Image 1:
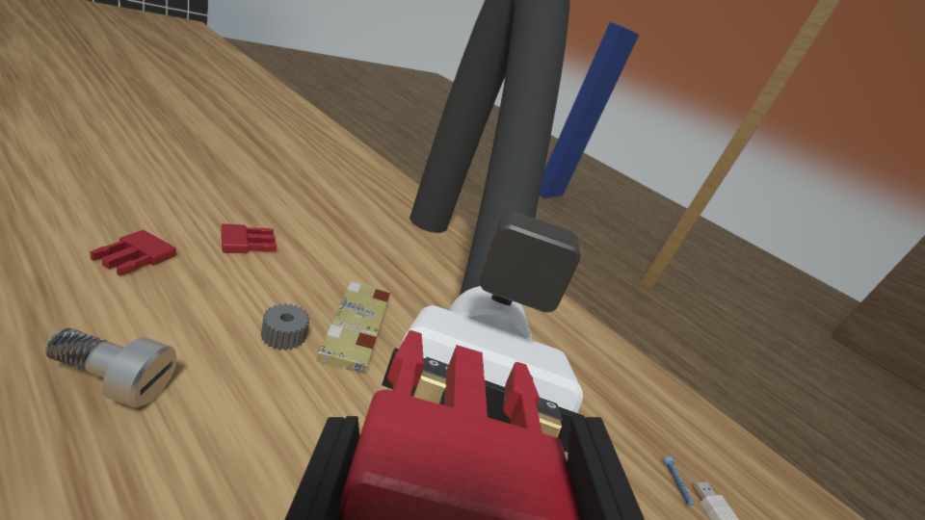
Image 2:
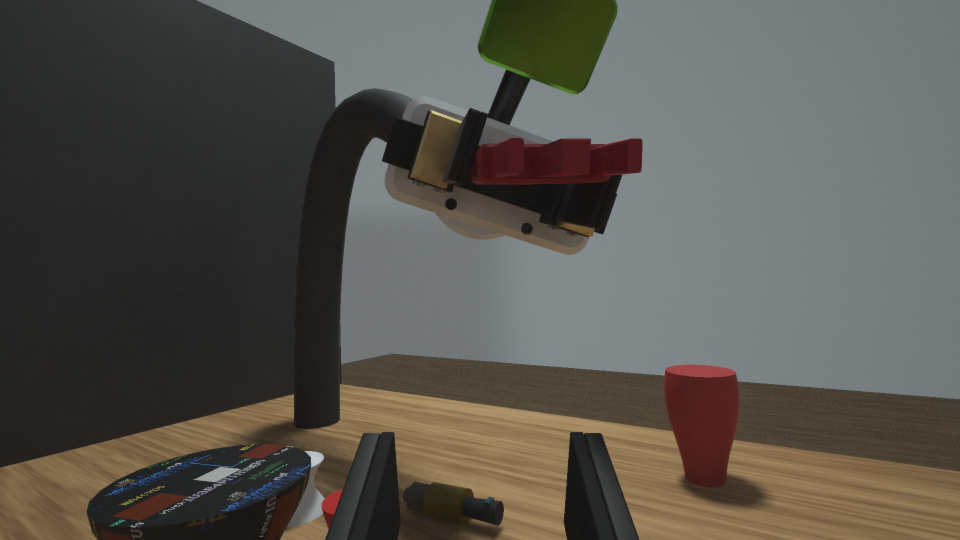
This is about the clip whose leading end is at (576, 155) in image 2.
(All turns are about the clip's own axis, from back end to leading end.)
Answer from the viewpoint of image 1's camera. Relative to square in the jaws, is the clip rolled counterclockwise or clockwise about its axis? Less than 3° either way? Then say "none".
Clockwise

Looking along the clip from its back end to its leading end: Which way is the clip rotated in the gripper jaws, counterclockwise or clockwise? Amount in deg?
19° clockwise

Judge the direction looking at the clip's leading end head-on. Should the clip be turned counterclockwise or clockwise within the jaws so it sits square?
Clockwise

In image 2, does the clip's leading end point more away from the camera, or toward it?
Toward

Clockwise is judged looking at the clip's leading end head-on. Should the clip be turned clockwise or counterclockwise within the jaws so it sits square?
Clockwise
